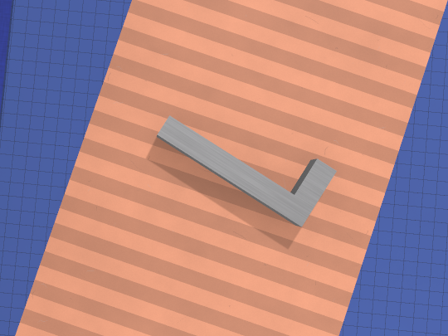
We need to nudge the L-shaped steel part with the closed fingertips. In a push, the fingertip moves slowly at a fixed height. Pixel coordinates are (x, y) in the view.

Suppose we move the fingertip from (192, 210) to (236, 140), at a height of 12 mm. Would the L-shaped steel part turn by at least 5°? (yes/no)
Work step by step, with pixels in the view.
In the view, it goes mostly up.
The center of mass is at (249, 173).
The push's line passes left of the center of mass.
Pushing up, left of the center of mass, turns it clockwise.
Answer: yes
